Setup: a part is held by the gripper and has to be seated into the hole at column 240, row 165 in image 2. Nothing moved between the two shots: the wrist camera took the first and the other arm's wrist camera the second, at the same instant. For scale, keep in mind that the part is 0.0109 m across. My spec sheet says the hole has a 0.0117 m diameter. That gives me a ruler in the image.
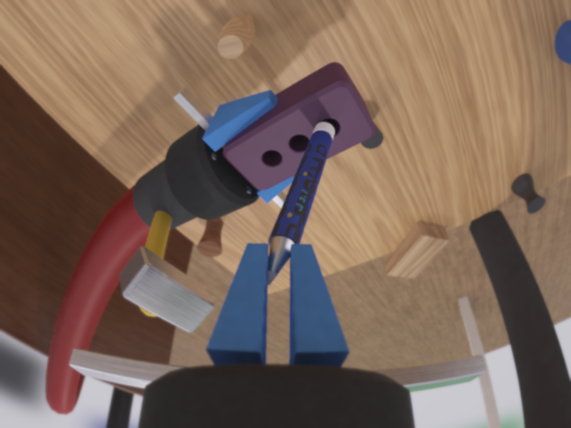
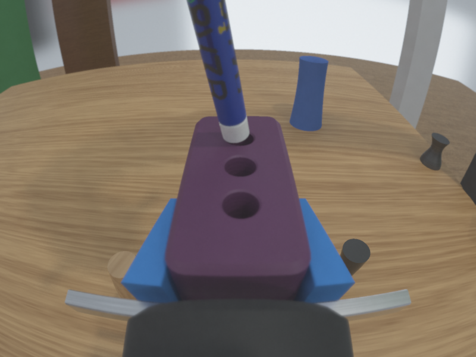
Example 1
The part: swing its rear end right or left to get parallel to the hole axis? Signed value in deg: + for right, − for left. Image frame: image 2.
9
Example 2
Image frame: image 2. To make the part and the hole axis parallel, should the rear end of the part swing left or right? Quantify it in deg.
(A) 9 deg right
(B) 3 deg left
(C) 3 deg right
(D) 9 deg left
A
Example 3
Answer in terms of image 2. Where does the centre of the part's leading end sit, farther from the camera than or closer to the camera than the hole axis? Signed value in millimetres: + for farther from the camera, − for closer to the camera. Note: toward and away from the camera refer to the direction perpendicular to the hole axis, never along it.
17.1
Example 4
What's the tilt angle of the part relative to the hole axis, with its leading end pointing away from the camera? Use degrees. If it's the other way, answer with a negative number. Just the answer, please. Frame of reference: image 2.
12
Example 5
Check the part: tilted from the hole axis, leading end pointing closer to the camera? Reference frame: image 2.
no
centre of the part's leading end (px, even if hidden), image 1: (324, 130)
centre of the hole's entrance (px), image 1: (299, 143)
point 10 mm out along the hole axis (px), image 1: (299, 154)
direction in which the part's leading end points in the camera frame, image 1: [0.27, -0.69, 0.67]
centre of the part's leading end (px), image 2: (236, 135)
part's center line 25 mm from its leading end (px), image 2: (224, 83)
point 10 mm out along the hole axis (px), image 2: (240, 142)
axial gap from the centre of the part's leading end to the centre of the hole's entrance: 2.3 mm
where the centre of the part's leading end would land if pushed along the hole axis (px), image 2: (236, 139)
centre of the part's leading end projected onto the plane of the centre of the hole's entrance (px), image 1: (324, 127)
